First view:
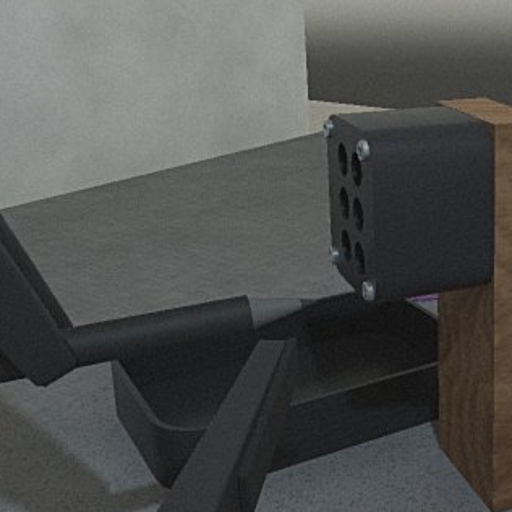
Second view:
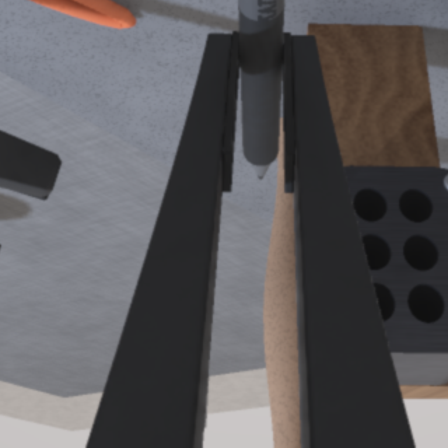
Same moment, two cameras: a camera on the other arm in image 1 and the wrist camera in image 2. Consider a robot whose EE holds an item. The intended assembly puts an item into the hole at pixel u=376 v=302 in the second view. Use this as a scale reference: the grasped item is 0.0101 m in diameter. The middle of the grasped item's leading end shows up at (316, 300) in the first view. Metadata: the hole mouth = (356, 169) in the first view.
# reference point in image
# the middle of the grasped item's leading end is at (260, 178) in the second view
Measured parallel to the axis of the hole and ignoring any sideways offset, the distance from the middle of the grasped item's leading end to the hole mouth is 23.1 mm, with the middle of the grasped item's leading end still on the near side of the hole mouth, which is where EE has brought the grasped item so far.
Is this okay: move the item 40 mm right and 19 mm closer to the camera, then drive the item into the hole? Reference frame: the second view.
Yes. It's already straight, so go ahead.
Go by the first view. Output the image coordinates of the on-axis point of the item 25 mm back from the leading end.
(222, 318)
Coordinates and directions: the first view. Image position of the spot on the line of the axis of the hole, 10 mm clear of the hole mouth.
(324, 172)
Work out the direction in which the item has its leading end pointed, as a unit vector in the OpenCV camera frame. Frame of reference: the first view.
[0.90, -0.15, 0.42]
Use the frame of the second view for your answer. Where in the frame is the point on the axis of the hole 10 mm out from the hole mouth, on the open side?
(381, 291)
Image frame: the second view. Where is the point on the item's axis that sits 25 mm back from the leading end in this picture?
(260, 136)
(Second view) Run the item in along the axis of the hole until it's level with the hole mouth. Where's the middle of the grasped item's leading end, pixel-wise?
(259, 209)
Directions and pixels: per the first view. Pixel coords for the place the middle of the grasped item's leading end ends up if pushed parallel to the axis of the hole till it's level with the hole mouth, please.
(396, 288)
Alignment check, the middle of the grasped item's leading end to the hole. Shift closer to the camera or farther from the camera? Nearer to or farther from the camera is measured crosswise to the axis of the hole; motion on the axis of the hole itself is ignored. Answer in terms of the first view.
farther
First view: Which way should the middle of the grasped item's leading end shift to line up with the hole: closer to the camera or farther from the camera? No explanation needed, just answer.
farther
